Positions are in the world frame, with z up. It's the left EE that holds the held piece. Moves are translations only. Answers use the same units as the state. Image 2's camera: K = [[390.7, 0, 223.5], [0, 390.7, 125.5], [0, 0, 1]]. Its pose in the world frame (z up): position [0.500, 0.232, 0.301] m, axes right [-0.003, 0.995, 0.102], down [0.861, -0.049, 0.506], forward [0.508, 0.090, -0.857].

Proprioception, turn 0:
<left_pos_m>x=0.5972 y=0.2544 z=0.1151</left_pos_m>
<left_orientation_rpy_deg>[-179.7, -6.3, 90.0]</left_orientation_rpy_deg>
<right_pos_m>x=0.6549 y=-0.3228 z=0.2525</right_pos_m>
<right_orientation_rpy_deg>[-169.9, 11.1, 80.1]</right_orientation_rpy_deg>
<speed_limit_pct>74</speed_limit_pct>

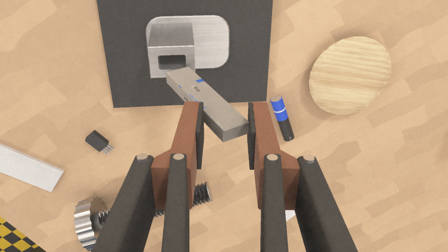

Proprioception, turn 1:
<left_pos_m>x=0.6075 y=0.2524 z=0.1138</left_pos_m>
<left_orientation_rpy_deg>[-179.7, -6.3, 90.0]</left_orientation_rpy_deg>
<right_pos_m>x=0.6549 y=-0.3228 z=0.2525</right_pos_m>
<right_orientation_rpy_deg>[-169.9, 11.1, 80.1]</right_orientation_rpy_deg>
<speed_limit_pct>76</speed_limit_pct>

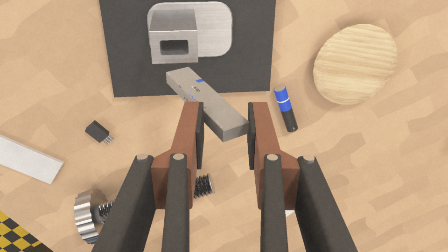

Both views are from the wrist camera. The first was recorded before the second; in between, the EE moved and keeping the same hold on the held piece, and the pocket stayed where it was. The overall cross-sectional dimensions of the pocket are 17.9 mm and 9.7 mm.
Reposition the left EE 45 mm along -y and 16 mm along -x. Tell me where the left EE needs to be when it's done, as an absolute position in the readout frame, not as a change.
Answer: x=0.5915 y=0.2074 z=0.1138
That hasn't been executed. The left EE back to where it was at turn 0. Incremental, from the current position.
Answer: x=-0.0103 y=0.0020 z=0.0013
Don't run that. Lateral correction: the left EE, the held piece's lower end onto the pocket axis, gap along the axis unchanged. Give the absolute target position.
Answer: x=0.5907 y=0.2513 z=0.1138
